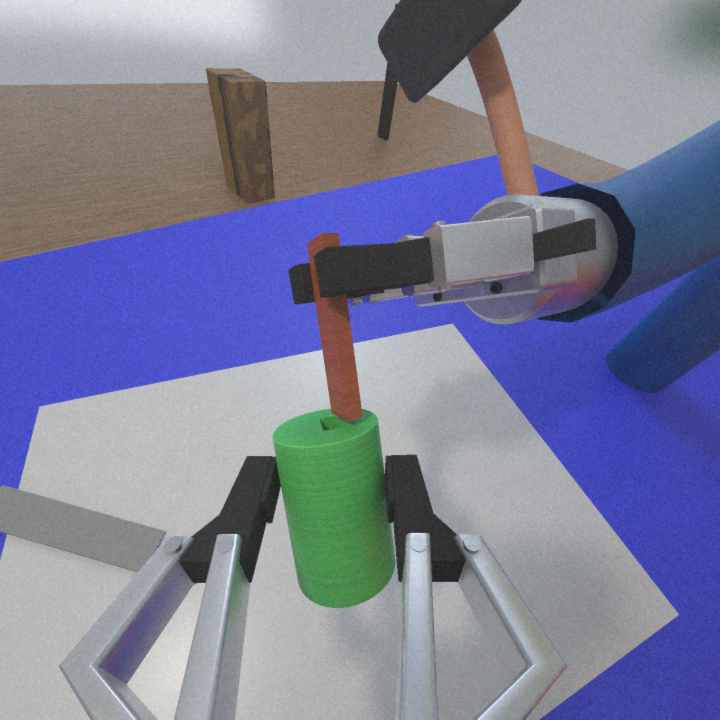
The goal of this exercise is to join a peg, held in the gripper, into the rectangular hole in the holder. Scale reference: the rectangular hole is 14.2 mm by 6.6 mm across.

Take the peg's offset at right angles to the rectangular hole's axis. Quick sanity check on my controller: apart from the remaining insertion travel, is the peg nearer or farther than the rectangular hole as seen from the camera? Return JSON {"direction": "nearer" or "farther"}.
{"direction": "nearer"}

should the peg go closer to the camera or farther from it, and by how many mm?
farther from the camera, 2 mm

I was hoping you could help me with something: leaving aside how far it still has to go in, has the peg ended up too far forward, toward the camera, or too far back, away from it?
forward

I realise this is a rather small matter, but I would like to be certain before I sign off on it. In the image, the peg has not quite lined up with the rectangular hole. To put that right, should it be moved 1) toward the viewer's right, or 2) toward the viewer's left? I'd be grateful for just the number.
2
